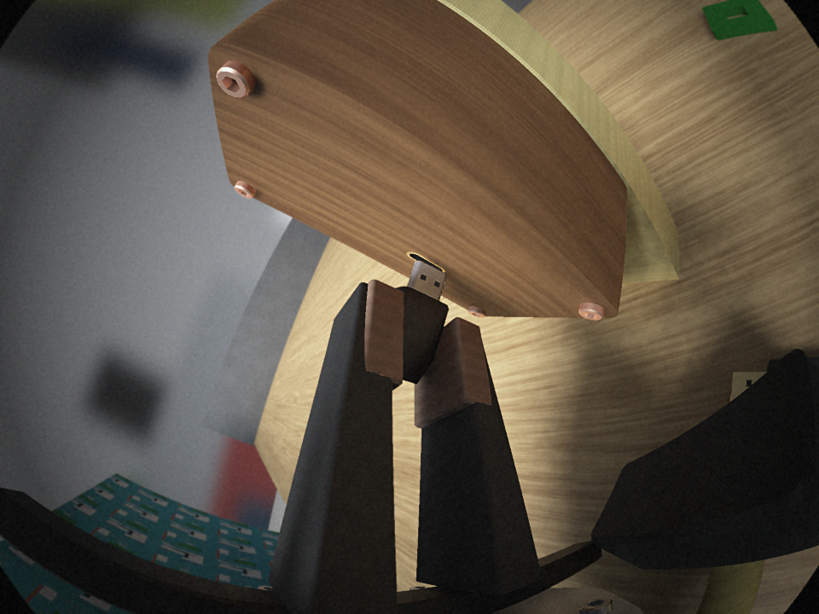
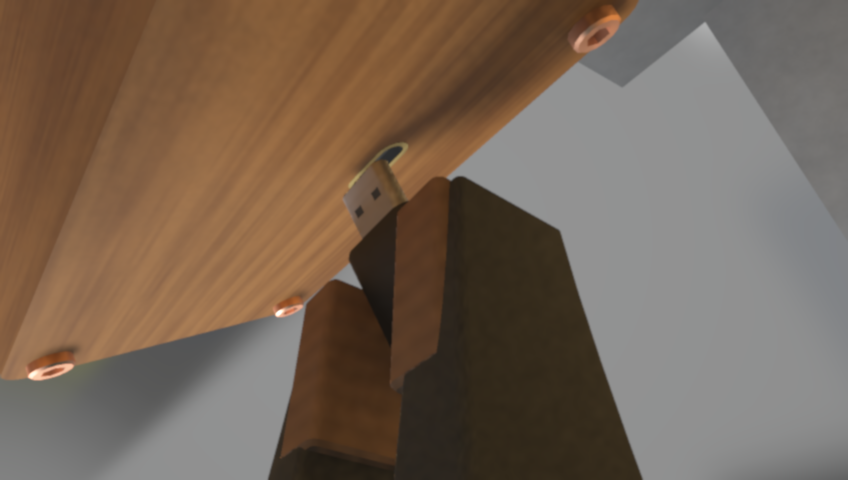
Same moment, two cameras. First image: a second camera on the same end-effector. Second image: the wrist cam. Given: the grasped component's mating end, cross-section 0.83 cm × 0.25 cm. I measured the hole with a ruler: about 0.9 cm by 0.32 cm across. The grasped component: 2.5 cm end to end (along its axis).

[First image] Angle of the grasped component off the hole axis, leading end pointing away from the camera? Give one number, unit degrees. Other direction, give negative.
0.4
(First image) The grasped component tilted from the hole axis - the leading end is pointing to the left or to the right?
left
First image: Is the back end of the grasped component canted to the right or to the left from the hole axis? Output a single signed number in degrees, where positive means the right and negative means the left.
3.3
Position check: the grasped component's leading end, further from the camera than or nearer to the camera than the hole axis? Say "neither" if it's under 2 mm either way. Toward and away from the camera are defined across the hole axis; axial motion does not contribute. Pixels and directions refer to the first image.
nearer
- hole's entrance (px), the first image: [426, 262]
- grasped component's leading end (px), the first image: [431, 267]
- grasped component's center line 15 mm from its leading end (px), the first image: [411, 332]
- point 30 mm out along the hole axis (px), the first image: [377, 385]
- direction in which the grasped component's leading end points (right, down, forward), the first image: [0.30, -0.93, 0.20]
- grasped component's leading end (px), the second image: [363, 179]
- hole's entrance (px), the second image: [377, 167]
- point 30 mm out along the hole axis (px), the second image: [489, 390]
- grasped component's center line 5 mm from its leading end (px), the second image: [381, 214]
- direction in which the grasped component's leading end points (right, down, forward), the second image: [-0.45, -0.84, 0.30]
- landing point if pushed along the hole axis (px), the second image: [357, 167]
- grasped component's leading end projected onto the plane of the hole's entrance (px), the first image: [434, 260]
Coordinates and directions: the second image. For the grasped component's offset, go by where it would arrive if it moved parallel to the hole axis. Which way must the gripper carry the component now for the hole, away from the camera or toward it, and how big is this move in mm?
Away from the camera, 2.6 mm.
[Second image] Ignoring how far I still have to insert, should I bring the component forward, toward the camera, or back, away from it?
I should bring it back.
